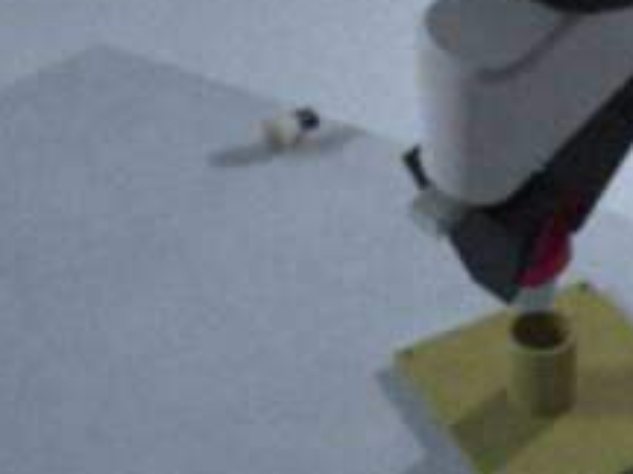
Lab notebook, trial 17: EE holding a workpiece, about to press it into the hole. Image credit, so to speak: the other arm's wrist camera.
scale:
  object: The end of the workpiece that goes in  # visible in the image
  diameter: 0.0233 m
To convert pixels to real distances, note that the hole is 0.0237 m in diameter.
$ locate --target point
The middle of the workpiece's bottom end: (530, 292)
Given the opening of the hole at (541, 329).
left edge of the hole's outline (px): (509, 330)
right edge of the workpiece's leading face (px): (556, 290)
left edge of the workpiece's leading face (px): (504, 294)
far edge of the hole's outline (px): (540, 309)
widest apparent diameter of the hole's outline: 63 px
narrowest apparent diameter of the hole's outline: 41 px
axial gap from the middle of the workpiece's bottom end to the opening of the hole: 21.2 mm
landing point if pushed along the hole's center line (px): (532, 337)
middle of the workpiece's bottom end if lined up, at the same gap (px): (539, 284)
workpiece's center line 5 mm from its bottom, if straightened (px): (530, 280)

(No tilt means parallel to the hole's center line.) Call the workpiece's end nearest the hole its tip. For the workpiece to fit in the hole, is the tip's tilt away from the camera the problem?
Yes

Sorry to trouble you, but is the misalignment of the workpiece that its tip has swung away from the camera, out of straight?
Yes

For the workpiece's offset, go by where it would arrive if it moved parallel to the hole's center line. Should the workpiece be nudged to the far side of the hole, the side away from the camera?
Yes

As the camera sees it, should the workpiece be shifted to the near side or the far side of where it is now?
the far side
